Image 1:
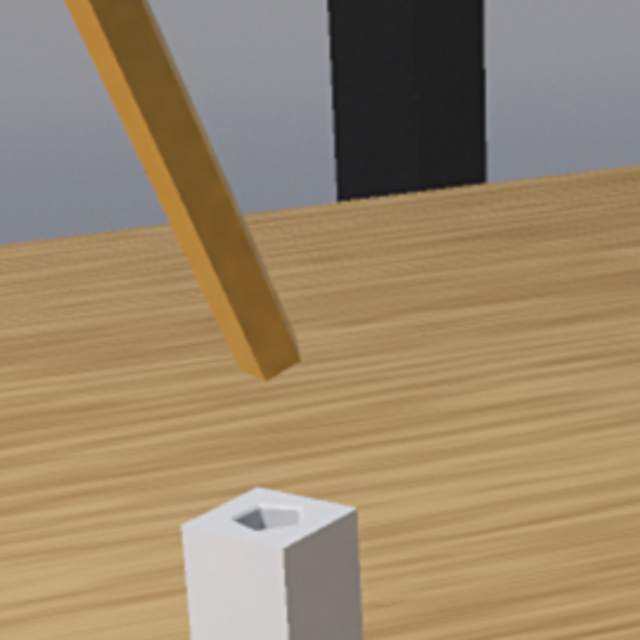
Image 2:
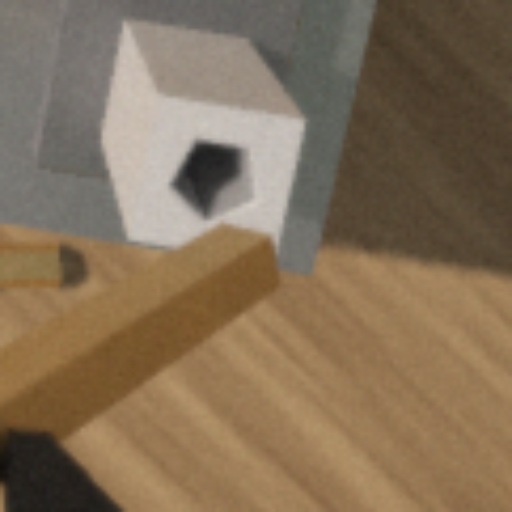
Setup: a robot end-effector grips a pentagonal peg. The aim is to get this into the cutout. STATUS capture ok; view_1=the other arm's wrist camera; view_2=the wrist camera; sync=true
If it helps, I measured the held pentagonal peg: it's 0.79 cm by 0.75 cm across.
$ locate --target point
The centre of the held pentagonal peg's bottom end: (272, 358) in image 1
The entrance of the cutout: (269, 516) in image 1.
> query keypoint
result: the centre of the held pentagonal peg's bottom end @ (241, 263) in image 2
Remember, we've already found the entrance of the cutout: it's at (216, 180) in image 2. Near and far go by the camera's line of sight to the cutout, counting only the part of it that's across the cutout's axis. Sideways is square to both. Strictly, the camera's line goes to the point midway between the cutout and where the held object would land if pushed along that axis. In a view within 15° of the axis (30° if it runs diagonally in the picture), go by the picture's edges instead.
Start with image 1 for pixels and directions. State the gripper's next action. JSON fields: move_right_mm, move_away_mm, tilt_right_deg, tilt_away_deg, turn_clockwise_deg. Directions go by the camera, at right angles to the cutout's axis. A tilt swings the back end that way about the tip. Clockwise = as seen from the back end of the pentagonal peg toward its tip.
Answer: {"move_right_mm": -1.6, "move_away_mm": 1.3, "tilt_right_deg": 17, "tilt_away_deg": 22, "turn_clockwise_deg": 4}

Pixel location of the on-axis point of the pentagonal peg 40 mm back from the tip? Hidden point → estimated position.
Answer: (142, 74)

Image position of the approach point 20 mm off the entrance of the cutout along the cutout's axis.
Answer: (259, 359)

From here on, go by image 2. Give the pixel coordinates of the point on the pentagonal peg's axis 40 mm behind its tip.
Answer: (62, 377)

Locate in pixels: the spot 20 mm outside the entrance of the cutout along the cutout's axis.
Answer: (245, 241)

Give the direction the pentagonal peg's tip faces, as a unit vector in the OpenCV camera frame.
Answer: [0.51, -0.13, 0.85]

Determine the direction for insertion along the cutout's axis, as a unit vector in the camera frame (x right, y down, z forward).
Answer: [0.05, -0.24, 0.97]

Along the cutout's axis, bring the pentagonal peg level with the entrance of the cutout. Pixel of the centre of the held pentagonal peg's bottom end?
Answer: (212, 199)

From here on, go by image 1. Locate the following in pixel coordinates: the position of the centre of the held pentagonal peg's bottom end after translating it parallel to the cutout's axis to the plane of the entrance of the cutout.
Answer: (282, 519)

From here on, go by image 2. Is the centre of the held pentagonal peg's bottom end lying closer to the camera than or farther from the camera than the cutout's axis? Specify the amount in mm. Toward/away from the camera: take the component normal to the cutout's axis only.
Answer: Farther, 1.6 mm

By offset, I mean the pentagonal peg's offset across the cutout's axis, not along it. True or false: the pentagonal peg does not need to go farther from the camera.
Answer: True

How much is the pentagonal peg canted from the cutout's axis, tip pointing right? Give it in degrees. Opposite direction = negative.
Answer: 22

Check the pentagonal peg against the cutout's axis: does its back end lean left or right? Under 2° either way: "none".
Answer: Left

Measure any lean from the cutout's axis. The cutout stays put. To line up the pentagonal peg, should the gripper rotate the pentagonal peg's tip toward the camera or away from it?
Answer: Rotate the tip 17° toward the camera.

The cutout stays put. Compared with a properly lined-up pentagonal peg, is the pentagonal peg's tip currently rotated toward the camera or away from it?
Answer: The tip is rotated 17° away from the camera.
